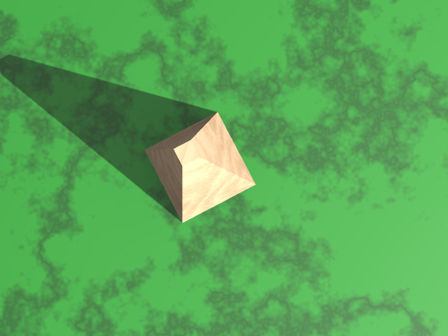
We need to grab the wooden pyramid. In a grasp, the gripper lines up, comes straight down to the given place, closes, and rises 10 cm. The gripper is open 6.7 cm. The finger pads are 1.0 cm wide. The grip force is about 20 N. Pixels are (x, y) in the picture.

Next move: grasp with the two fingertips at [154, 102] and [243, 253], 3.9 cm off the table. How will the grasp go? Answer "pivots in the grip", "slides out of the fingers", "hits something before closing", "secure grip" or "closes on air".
secure grip
